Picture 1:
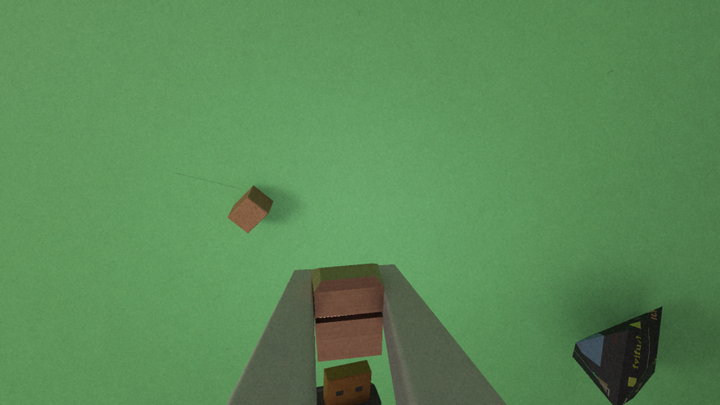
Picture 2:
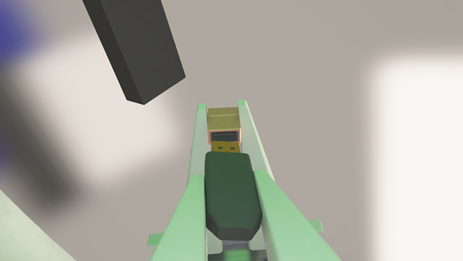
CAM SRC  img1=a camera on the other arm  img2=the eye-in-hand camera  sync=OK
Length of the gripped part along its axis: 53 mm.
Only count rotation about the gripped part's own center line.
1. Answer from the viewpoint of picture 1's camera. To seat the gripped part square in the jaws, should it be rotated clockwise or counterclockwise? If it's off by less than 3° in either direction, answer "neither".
Clockwise
